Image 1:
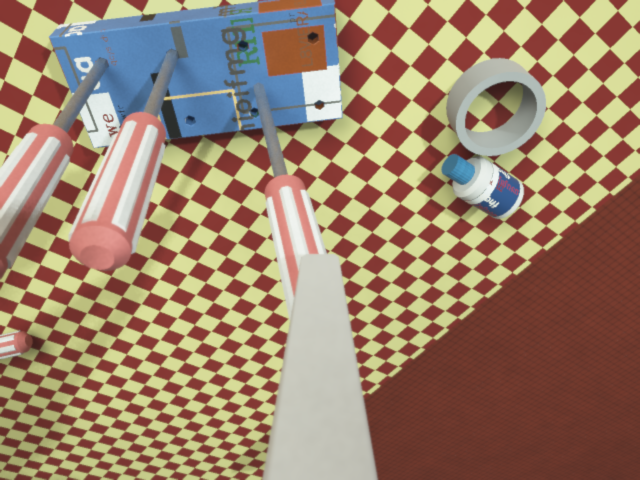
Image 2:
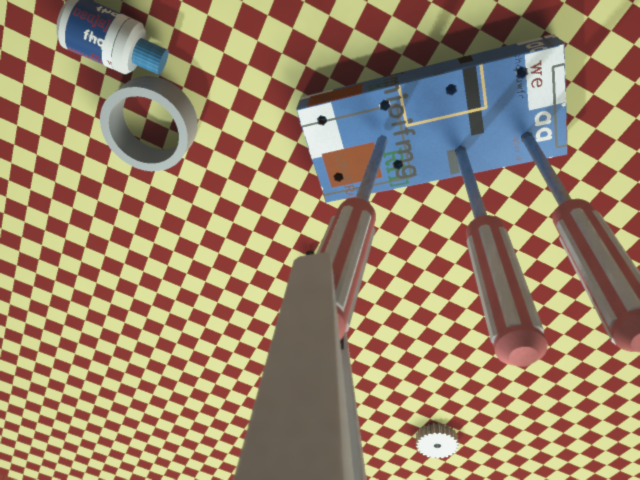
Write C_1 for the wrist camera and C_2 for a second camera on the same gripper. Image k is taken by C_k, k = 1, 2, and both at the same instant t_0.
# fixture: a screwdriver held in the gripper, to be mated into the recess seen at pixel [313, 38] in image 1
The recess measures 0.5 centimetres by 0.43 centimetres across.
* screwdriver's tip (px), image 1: (258, 87)
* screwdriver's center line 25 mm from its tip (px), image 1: (266, 116)
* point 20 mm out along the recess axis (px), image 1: (317, 55)
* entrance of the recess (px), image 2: (338, 177)
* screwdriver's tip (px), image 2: (382, 139)
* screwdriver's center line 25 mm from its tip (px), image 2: (375, 160)
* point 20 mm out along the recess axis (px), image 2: (335, 197)
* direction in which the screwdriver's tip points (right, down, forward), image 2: [0.22, -0.50, 0.84]
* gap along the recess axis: 4.8 mm
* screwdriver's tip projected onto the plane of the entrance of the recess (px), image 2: (382, 135)
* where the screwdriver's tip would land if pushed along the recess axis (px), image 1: (258, 82)

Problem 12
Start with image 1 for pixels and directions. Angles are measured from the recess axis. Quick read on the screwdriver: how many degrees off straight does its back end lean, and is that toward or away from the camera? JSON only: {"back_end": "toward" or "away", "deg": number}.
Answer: {"back_end": "away", "deg": 4}

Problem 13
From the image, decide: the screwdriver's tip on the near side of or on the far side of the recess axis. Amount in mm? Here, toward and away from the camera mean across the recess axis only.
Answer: far side, 16.7 mm

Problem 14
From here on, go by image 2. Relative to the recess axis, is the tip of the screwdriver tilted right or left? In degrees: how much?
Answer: right, 7 degrees

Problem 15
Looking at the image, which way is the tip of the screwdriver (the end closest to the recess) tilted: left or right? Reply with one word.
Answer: right
